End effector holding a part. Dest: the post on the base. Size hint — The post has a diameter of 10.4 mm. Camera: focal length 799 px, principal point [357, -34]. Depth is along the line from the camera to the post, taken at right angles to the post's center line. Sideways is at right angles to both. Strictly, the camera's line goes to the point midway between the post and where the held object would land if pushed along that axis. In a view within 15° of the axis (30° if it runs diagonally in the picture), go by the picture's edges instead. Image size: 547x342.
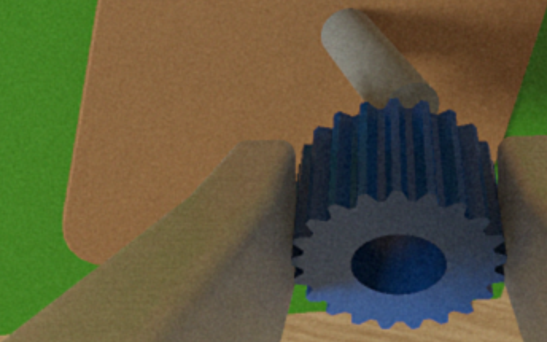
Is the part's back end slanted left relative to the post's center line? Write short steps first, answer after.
Leading end at [395, 170]
10 mm back along its center line: [397, 227]
If it were straight, that would be at [425, 213]
The difference has a component of 31.6 px left
At about 7.58 px/mm, that's 31.6 / 7.58 = 4.2 mm
Its back end leans asin(4.2 / 10) = 25° that way, so its leading end points right
So: Yes
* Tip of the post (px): [410, 111]
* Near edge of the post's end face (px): [395, 90]
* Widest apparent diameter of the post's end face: 64 px
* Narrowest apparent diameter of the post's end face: 49 px
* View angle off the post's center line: 40°
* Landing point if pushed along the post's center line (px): [361, 121]
